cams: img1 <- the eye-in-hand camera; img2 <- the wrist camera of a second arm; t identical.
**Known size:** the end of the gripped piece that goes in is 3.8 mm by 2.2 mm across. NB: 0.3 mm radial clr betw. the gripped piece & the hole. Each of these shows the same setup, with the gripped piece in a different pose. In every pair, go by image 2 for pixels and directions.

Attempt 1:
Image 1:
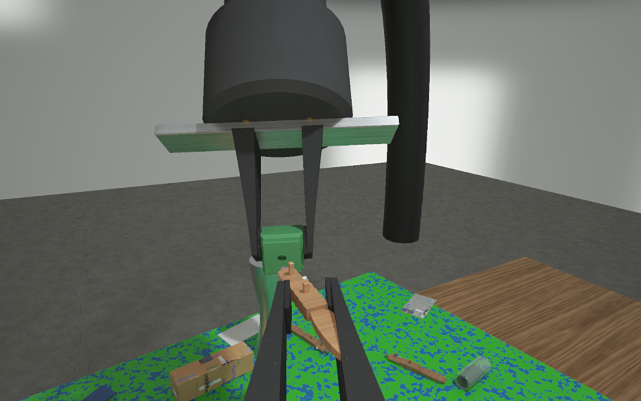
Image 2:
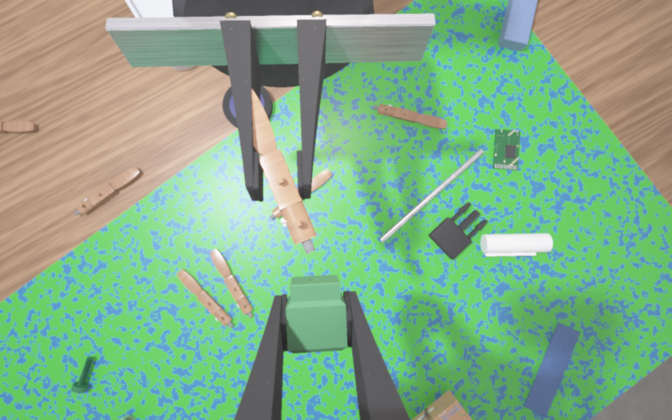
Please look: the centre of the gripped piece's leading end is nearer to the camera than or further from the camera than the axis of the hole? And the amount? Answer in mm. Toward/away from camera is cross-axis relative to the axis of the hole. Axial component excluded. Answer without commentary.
Further, 1.4 mm
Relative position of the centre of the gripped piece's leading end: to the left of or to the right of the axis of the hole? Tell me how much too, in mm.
Left, 0.9 mm
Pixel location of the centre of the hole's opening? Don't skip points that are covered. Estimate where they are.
[314, 279]
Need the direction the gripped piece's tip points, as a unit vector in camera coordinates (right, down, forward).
[0.39, 0.92, -0.02]

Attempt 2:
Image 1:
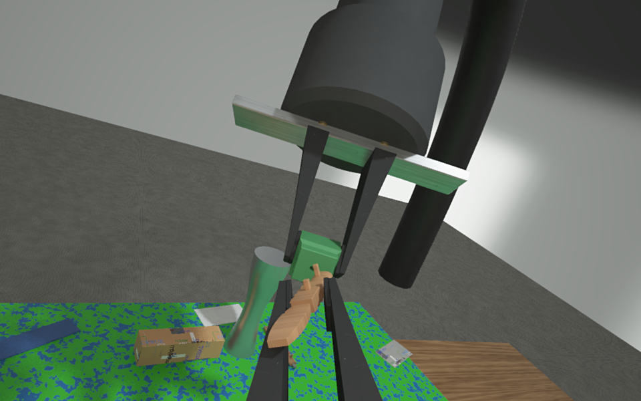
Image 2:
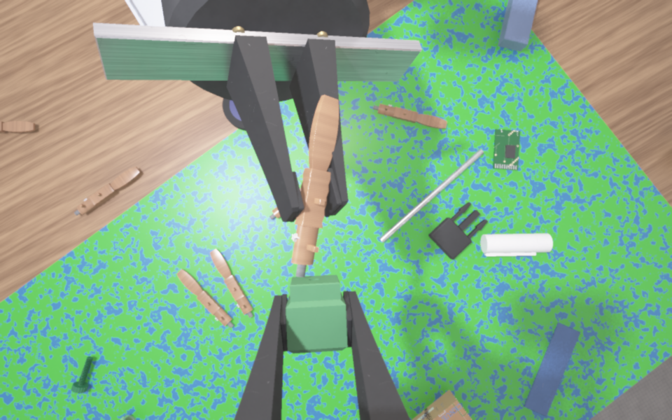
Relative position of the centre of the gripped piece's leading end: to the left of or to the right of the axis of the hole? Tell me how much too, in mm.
Left, 5.3 mm
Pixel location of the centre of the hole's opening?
[314, 279]
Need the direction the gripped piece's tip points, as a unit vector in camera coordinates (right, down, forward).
[-0.17, 0.99, 0.01]
